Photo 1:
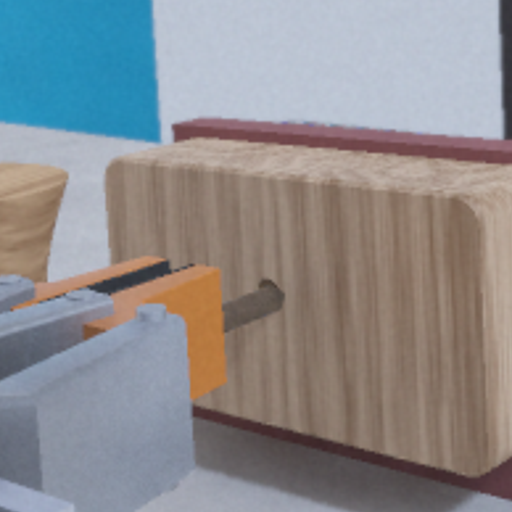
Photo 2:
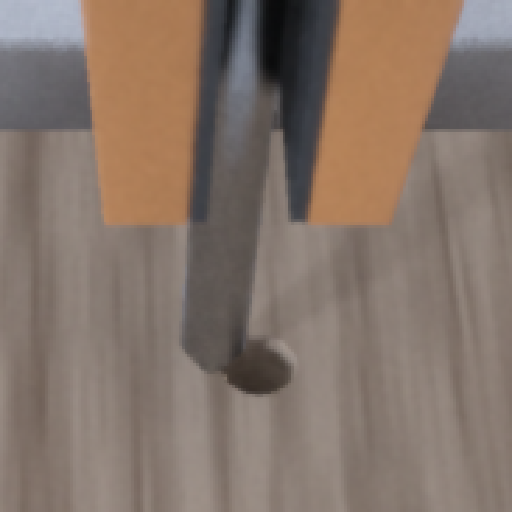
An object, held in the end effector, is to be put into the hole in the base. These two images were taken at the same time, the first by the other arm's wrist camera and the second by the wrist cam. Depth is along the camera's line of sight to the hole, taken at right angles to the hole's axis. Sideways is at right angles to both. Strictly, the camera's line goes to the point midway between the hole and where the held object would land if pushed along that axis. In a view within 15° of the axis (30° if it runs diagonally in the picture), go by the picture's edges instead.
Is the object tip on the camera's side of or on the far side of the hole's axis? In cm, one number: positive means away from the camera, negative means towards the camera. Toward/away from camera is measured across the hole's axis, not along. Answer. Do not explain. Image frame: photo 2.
-0.08
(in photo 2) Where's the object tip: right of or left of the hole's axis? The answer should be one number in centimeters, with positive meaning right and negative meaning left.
-0.37
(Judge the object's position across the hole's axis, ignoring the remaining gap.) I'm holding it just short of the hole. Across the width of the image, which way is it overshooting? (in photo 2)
To the left.
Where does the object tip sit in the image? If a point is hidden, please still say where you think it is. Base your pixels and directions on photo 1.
[282, 295]
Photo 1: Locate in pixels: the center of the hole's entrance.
[267, 294]
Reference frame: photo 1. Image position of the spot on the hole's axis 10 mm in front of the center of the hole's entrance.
[233, 307]
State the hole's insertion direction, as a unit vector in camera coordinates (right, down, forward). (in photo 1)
[0.65, -0.13, 0.75]
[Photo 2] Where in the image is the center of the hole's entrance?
[258, 364]
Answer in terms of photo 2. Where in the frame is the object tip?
[210, 366]
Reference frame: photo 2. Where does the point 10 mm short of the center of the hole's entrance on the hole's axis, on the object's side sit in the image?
[270, 270]
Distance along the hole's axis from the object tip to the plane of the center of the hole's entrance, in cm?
0.01 cm
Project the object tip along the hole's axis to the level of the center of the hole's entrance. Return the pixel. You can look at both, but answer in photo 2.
[210, 368]
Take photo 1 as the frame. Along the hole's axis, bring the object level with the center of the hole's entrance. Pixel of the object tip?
[283, 294]
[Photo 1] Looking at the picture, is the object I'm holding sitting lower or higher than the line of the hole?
lower
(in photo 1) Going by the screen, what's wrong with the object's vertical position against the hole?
It's low
